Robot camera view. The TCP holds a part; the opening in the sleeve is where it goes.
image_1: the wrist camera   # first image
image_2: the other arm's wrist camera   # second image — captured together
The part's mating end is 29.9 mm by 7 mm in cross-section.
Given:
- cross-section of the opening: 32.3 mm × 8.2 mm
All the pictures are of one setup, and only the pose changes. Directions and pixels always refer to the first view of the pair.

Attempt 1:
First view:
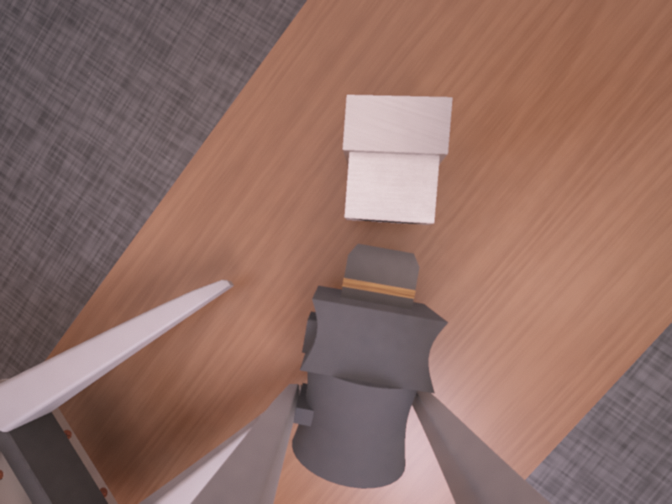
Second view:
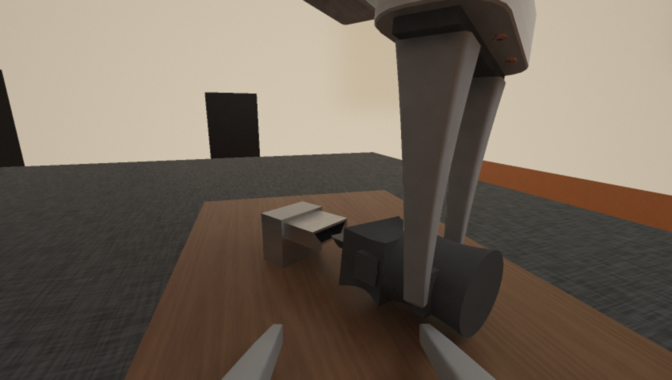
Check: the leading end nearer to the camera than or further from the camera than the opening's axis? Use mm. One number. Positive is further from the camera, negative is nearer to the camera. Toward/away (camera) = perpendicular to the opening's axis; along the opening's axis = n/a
-0.4
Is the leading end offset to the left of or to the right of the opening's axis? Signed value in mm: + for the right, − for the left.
-0.4
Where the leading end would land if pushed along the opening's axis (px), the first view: [386, 221]
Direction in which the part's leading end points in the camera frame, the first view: [0.17, -0.98, -0.04]
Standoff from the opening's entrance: 11.4 mm

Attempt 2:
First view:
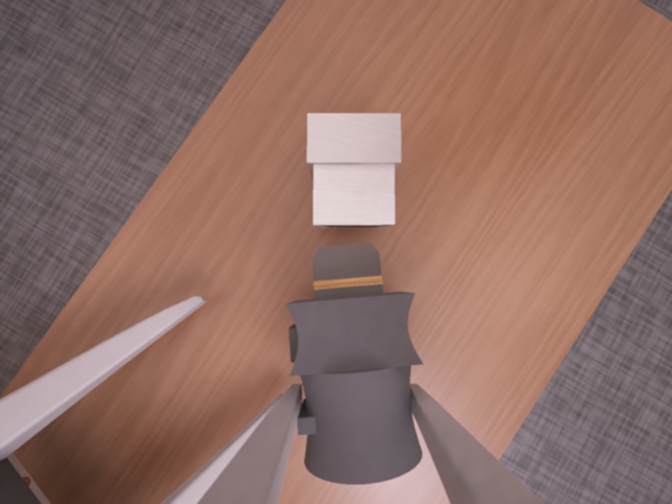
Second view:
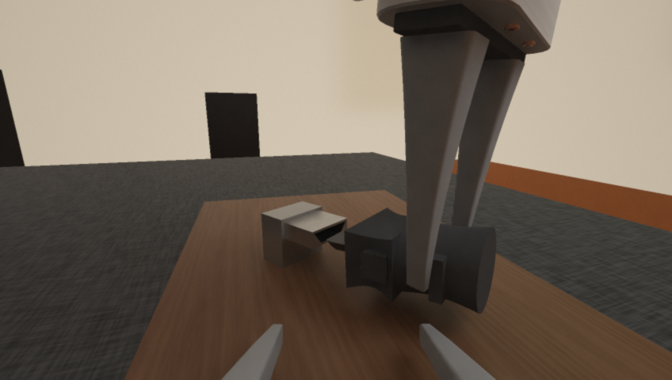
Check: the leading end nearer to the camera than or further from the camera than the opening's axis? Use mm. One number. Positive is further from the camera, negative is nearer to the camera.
-0.3
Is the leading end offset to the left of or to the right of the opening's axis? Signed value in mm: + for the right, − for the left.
-4.1
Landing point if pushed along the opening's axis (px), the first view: [344, 226]
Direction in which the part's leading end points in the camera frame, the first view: [-0.08, -0.99, 0.11]
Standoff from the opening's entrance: 9.1 mm
